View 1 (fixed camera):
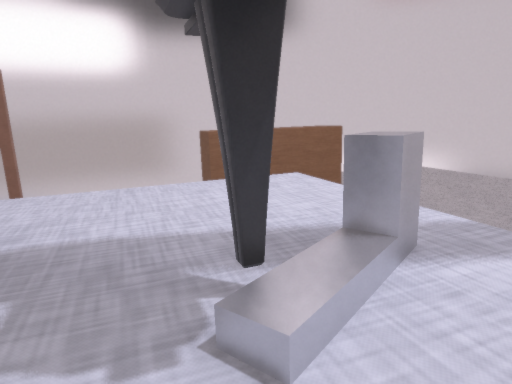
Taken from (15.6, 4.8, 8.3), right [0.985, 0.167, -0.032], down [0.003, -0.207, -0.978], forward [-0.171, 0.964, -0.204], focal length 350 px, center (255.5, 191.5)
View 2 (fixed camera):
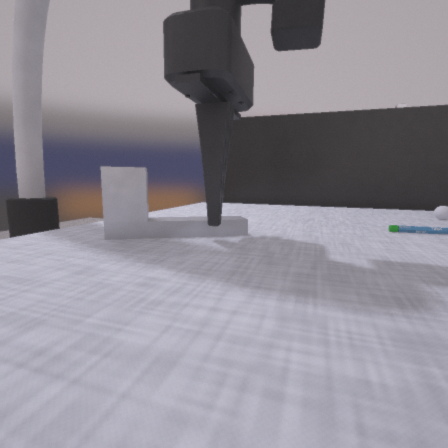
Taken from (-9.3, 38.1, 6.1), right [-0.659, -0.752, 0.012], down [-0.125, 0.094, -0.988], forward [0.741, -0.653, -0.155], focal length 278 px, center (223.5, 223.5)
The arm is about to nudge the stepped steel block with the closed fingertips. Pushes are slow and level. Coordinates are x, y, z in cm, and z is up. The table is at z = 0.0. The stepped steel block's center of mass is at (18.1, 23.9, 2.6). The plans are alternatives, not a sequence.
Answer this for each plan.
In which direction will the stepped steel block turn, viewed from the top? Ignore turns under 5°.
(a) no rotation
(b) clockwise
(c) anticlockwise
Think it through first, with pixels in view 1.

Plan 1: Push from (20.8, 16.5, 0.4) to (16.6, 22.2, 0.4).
Center of mass: (363, 222)
Path: (472, 346) to (336, 271)
Looking along the push, its line passes 2.3 cm left of the center of mass.
Pushing on the left turns it clockwise.
Answer: b

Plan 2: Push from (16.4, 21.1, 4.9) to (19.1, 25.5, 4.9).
Center of mass: (363, 222)
Path: (334, 189) to (379, 174)
The line of the push goes through the center of mass.
That leaves almost no lever to turn it.
Answer: a

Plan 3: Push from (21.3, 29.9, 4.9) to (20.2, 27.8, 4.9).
Center of mass: (363, 222)
Path: (402, 164) to (391, 169)
The line of the push goes through the center of mass.
That leaves almost no lever to turn it.
Answer: a
